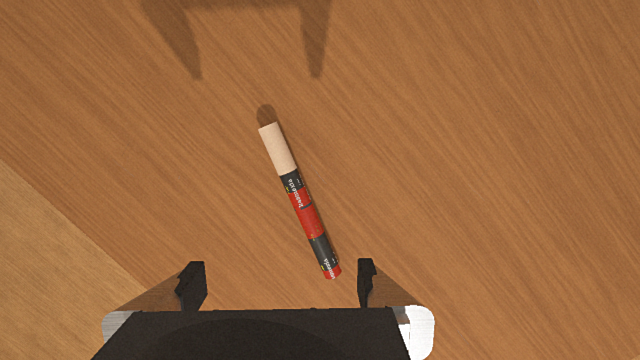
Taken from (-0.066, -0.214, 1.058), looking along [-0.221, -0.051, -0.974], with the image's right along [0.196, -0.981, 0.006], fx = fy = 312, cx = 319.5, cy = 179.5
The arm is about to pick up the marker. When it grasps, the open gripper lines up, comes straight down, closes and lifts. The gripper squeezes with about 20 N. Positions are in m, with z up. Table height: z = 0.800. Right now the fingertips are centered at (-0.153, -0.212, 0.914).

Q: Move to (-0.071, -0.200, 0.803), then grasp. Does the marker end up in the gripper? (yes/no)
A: no

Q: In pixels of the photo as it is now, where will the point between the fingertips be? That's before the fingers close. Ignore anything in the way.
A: (300, 110)

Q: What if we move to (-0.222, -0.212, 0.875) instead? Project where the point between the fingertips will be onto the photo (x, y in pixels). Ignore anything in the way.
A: (271, 337)

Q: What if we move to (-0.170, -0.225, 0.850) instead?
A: (305, 254)

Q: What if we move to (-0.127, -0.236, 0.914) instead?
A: (338, 238)

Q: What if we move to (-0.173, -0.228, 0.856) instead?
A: (308, 262)

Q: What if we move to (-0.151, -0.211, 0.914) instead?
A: (279, 272)

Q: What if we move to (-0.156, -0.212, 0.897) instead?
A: (284, 265)
